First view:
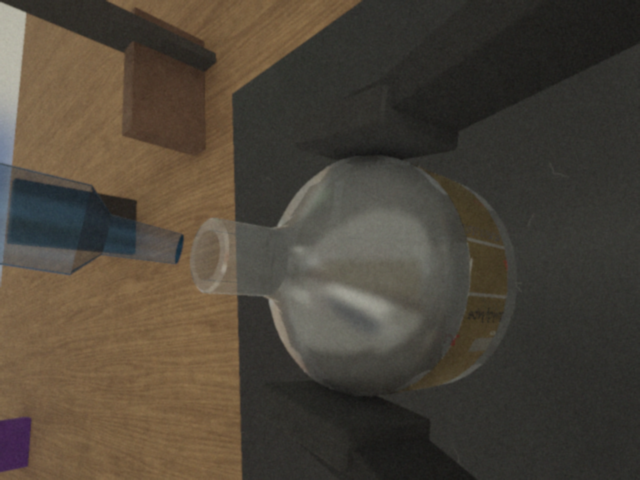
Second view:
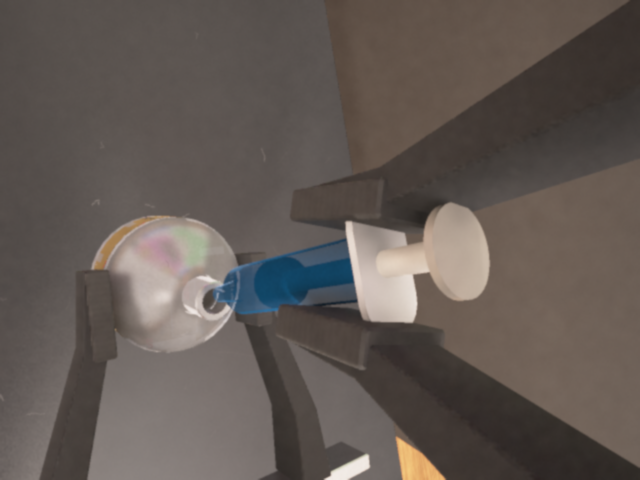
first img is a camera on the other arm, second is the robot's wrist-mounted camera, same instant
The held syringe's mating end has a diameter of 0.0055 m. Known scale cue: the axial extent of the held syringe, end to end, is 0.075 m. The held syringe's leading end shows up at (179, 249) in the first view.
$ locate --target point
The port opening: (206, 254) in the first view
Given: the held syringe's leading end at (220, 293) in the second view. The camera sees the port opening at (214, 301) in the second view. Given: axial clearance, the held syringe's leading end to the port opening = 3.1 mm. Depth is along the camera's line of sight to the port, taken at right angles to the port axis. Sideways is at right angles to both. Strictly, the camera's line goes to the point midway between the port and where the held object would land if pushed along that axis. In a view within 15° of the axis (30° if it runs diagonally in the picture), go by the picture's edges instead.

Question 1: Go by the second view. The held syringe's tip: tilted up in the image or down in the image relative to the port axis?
Down
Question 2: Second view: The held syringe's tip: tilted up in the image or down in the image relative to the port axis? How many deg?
Down, 14.2 degrees
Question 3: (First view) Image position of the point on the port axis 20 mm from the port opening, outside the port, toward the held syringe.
(46, 236)
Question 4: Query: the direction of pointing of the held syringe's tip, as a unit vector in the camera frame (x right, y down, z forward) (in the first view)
[0.86, 0.21, 0.47]
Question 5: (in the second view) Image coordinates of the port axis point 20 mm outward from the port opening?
(249, 315)
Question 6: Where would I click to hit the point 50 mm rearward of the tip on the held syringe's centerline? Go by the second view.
(346, 271)
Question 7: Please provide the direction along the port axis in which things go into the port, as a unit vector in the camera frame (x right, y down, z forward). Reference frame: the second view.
[-0.60, -0.07, 0.79]
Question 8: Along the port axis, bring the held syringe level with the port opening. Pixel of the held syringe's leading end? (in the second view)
(215, 292)
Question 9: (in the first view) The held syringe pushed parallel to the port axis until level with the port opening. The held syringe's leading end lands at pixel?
(198, 251)
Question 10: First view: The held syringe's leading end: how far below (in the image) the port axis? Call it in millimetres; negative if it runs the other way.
-0.4
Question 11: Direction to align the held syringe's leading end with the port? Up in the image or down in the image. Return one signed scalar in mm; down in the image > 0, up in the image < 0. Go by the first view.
0.4
